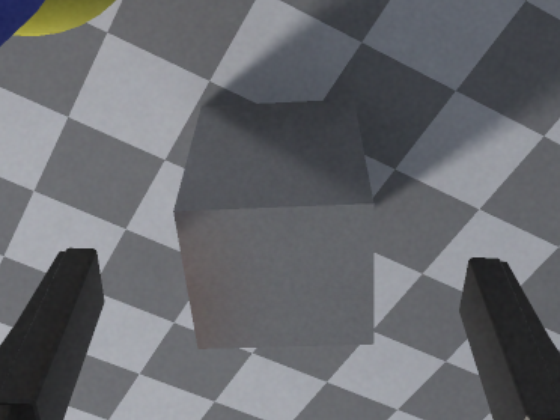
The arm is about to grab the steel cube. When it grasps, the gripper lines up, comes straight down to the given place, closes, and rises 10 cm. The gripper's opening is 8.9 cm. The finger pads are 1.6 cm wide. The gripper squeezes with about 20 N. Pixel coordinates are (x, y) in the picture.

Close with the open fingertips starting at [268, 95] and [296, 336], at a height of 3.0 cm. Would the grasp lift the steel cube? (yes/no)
yes
